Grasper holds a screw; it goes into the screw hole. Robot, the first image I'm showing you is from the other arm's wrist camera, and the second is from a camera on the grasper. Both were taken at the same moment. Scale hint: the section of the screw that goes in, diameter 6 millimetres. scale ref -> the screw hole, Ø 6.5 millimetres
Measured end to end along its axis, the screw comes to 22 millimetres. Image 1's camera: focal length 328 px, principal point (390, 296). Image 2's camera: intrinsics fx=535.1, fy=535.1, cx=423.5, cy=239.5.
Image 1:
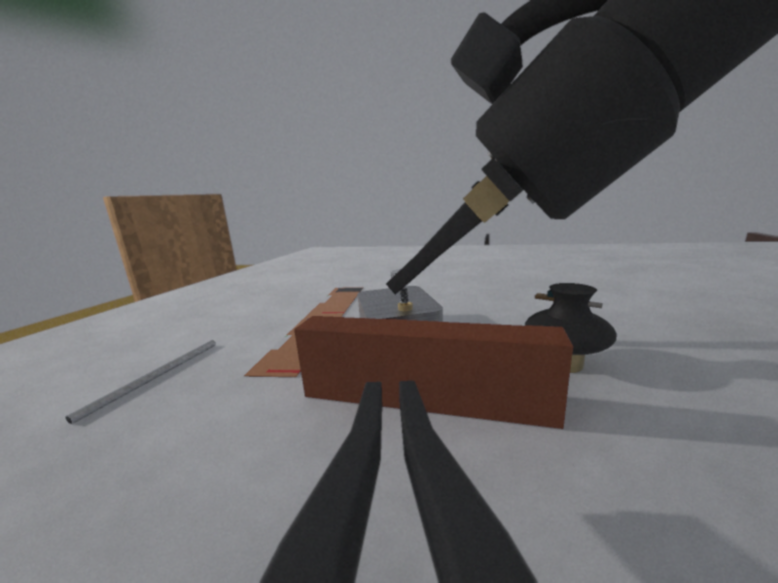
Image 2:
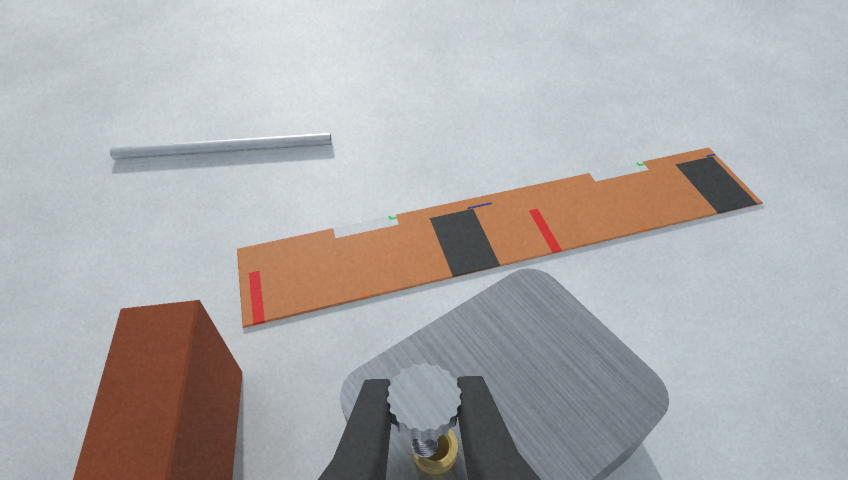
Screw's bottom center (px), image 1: (404, 302)
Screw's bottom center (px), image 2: (424, 445)
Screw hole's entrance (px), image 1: (405, 303)
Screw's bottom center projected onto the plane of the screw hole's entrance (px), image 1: (404, 305)
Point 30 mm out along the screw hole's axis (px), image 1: (403, 261)
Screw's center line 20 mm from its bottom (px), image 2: (424, 400)
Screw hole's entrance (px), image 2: (434, 445)
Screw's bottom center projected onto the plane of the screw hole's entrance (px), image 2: (424, 448)
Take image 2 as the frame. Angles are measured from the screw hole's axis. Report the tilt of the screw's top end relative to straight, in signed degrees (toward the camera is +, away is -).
-5°
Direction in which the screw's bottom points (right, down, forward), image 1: [0.13, 0.96, 0.26]
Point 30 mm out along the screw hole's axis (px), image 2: (435, 387)
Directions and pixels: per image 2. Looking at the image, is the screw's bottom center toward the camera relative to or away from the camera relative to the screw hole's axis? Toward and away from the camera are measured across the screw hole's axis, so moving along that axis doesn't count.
Toward
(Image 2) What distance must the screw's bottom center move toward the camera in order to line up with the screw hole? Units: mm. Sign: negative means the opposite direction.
-0.6
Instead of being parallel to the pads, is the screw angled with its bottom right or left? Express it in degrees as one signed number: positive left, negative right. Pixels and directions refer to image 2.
1
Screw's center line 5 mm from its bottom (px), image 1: (403, 295)
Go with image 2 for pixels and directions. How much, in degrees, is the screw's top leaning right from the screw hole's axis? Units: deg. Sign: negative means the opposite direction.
1
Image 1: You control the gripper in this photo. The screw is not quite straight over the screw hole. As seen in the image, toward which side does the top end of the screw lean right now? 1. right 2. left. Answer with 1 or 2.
2
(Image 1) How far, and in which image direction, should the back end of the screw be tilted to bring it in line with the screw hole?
4° to the right
